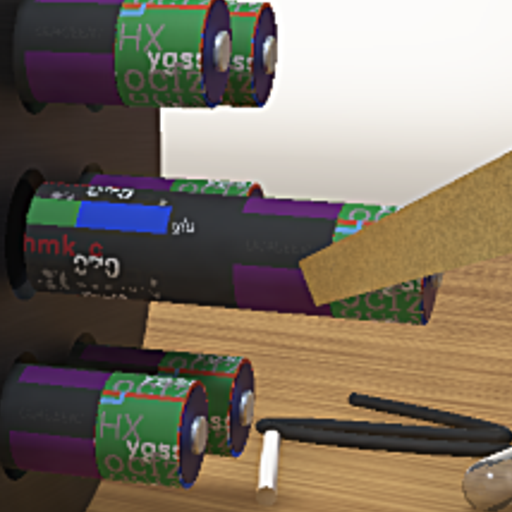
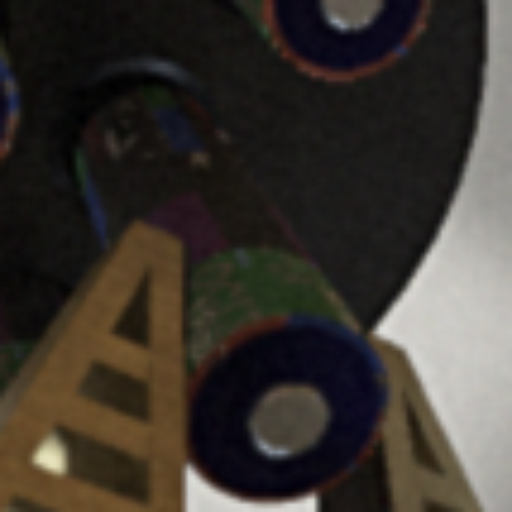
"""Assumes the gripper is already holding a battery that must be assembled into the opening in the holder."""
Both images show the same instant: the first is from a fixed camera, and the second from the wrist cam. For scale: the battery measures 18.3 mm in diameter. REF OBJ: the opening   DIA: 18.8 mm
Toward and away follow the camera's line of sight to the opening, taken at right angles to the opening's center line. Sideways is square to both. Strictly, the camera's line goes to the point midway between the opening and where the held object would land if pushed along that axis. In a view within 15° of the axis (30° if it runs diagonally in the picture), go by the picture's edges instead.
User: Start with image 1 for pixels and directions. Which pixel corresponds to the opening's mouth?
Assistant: (29, 234)

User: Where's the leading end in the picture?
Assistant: (41, 236)

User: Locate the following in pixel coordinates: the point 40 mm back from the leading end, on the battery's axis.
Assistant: (275, 255)

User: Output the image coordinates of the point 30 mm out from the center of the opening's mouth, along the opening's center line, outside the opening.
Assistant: (200, 246)

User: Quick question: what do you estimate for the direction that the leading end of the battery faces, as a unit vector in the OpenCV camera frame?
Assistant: [-0.93, -0.12, 0.36]

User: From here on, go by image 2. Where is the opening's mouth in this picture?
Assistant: (136, 145)

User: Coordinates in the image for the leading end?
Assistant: (150, 157)

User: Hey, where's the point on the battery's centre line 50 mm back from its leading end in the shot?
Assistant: (244, 336)

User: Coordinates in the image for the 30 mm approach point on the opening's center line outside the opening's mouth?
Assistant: (186, 242)

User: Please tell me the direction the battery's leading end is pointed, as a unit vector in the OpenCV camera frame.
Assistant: [-0.24, -0.24, 0.94]

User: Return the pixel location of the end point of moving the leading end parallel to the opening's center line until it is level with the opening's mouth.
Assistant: (146, 150)

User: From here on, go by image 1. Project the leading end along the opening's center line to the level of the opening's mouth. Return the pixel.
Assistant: (26, 235)

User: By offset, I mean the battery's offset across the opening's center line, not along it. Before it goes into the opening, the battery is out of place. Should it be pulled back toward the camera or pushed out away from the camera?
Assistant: Pushed out

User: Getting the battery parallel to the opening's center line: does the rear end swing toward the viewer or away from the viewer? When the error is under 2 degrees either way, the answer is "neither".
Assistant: neither

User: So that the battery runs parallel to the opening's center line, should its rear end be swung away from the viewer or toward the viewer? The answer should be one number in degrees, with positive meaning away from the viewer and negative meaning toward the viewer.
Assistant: -1

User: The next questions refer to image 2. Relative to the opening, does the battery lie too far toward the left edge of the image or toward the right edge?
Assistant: It lies too far toward the right edge.

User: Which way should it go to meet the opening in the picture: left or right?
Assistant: Left

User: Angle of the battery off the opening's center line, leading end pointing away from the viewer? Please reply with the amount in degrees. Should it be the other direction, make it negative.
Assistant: 1
